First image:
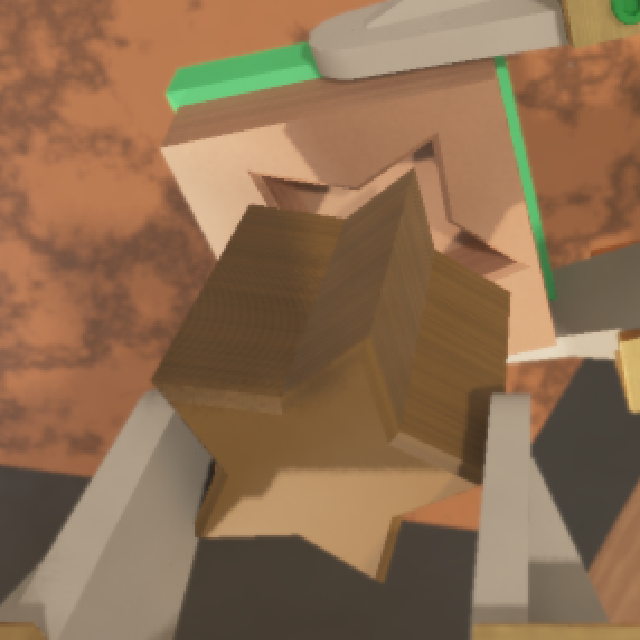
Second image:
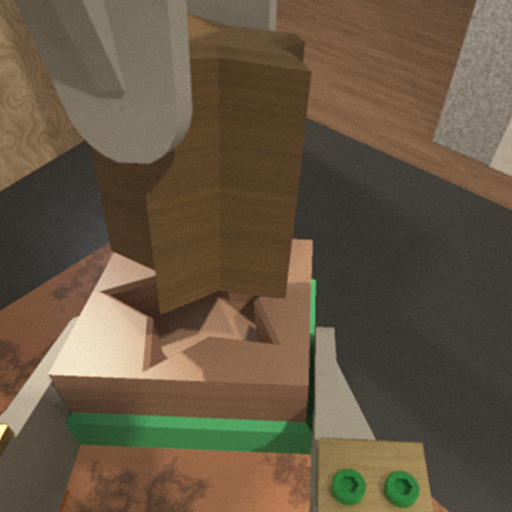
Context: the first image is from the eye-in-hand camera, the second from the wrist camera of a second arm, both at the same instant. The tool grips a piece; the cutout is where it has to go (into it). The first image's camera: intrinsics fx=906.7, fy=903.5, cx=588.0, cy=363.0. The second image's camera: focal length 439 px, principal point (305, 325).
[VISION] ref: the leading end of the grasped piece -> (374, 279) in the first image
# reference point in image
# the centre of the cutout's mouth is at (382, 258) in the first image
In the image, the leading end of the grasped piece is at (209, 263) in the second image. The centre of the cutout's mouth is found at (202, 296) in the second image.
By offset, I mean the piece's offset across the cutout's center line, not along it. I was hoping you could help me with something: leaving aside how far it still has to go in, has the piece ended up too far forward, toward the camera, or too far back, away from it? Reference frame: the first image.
forward
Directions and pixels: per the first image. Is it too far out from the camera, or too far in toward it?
Too far in toward the camera, 2.5 mm.
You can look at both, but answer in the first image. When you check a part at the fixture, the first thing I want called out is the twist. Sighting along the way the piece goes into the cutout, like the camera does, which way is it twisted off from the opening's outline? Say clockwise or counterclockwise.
counterclockwise
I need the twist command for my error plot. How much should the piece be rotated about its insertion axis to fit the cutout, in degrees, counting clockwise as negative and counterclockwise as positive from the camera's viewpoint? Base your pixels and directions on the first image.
-3.5°
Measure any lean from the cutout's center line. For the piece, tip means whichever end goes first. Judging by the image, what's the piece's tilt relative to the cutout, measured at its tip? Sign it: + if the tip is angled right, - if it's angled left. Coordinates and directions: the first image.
6.7°
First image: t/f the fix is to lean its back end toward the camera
false
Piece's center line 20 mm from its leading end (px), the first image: (350, 366)
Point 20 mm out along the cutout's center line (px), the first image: (378, 343)
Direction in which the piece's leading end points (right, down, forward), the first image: [-0.04, -0.60, 0.80]
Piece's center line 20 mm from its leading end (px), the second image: (206, 165)
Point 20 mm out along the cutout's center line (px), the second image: (187, 215)
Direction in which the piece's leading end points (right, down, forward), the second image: [-0.12, 0.75, 0.65]
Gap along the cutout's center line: 9.0 mm
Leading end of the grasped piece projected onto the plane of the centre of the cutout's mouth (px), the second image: (214, 296)
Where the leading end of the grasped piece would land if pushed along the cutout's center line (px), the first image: (376, 243)
